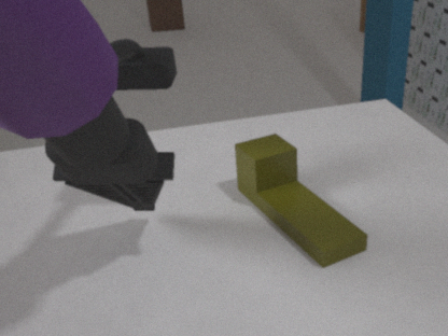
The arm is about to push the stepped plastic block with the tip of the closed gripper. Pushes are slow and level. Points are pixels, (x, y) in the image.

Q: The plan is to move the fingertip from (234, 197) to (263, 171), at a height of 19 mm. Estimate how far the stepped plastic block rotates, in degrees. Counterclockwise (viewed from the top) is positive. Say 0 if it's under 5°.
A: -26
